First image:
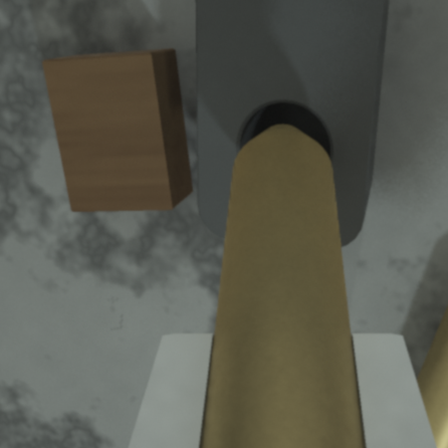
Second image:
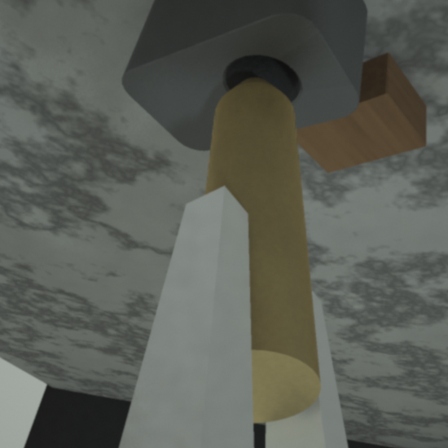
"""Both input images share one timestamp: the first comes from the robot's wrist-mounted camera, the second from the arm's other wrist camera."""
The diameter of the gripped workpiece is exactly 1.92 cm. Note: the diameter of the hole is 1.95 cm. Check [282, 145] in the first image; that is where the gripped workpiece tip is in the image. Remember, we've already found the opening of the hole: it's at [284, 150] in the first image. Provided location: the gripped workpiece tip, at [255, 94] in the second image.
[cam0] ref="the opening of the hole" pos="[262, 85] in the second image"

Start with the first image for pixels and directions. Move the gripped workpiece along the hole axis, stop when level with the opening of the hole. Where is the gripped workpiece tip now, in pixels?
[285, 143]
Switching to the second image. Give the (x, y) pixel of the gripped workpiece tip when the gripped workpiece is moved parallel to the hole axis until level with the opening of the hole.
[257, 86]
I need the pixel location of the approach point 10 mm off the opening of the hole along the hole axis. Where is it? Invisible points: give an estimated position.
[255, 115]
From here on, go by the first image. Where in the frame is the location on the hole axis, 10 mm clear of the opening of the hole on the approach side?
[275, 160]
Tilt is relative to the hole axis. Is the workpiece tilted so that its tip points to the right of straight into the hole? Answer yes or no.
no
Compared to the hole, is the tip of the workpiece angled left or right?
Left.
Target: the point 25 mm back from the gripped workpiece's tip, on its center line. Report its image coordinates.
[282, 216]
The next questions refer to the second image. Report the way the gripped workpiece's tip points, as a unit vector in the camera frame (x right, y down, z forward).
[0.00, -0.64, 0.77]
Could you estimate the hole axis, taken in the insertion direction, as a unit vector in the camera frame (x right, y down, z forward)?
[0.17, -0.84, 0.52]
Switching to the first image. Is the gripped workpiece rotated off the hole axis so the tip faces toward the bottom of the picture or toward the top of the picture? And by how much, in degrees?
18 degrees up
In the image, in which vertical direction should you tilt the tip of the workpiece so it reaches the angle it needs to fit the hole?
Down
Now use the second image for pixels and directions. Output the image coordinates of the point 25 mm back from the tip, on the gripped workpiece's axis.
[254, 152]
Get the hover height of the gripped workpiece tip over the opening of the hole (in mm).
3
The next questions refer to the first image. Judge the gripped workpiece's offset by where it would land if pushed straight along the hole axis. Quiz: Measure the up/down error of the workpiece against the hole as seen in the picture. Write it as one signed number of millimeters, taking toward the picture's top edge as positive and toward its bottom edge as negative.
+2 mm
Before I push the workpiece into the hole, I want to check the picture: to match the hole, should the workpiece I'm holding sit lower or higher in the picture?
lower
